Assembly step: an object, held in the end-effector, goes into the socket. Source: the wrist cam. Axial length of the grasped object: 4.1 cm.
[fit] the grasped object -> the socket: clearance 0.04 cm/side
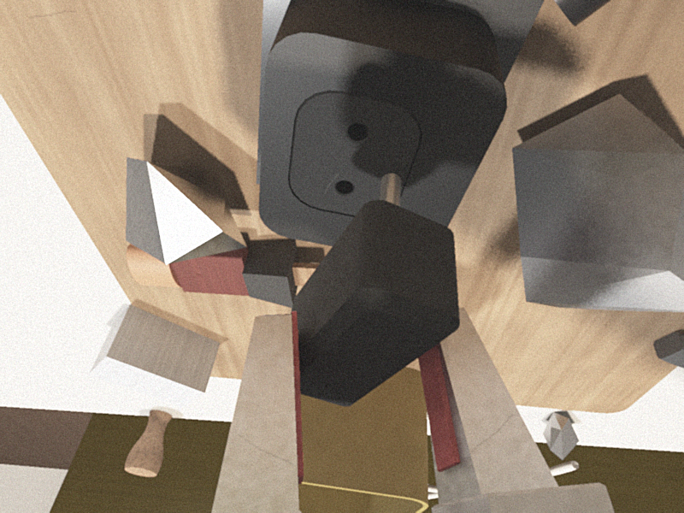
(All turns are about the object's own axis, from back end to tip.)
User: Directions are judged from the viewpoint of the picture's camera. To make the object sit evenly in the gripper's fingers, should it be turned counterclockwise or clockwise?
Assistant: counterclockwise
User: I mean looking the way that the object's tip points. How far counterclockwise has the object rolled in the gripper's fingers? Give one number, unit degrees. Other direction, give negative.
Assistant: -21
